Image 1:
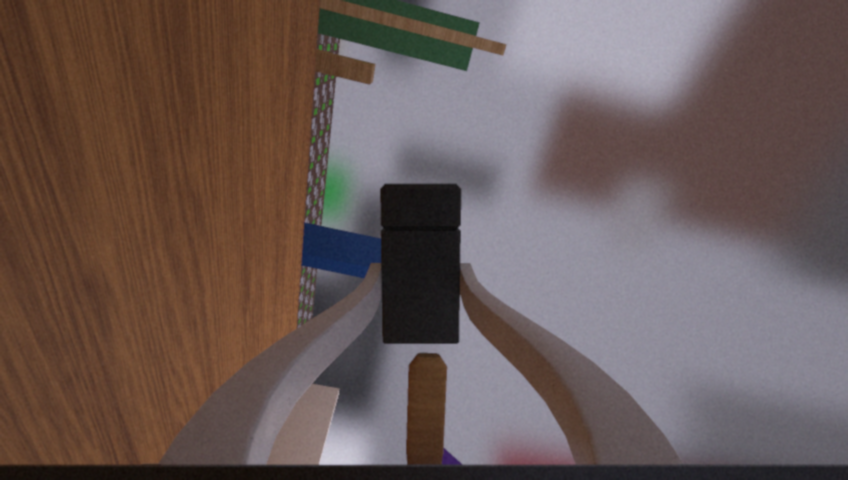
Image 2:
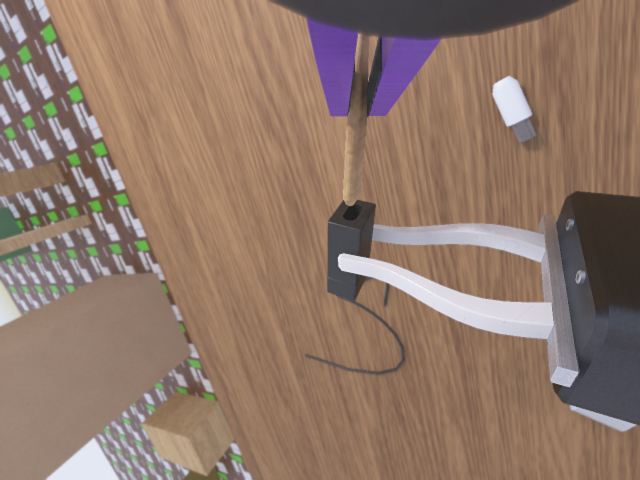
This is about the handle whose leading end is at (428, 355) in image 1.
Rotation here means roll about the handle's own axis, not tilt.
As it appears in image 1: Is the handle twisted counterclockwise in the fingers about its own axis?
Yes
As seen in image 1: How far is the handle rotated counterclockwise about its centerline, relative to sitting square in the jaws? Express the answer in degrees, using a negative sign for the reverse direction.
+22
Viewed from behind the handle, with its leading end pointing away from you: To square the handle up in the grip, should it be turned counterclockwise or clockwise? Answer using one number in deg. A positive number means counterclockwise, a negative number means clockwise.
+22
